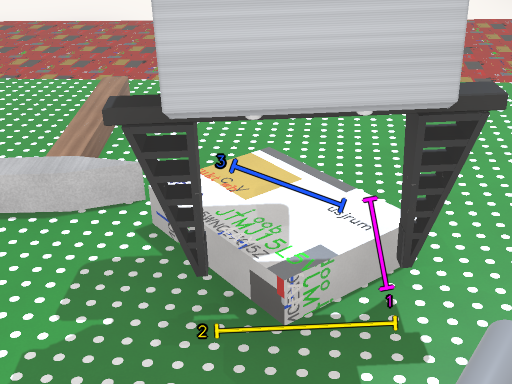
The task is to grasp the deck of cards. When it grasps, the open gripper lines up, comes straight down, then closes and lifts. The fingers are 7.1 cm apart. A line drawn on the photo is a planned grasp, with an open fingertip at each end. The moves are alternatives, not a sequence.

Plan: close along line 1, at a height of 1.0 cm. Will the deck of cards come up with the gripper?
No.

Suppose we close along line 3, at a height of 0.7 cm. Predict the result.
A finger hits the deck of cards on the way in.
